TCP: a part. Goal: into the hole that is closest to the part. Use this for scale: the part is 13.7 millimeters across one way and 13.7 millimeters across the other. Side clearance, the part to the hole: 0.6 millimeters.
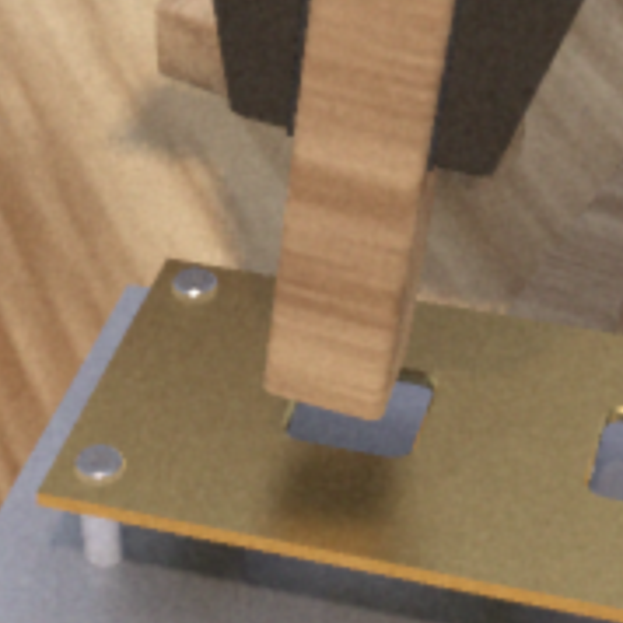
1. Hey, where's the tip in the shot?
[336, 367]

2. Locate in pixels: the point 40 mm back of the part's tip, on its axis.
[380, 74]

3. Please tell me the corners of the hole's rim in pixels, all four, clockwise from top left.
[315, 354], [437, 376], [407, 457], [280, 433]

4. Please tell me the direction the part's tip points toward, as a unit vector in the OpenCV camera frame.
[-0.09, 0.74, 0.67]

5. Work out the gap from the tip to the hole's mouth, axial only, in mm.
9 mm

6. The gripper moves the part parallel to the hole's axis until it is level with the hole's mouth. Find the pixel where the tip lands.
[335, 430]

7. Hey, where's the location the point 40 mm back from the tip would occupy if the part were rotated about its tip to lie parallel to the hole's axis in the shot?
[340, 59]

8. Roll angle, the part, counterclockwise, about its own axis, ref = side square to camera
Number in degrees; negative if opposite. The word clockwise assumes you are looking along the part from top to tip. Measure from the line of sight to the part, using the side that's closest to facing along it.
-9

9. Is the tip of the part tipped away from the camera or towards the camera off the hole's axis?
away

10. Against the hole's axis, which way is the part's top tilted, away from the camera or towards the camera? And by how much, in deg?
towards, 3 degrees

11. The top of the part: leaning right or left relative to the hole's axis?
right

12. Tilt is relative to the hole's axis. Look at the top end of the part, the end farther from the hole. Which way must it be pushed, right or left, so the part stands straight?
Left

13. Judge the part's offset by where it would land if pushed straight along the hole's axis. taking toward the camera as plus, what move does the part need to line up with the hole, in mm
-5 mm

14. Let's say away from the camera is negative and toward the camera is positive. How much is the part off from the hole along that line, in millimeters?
+5 mm
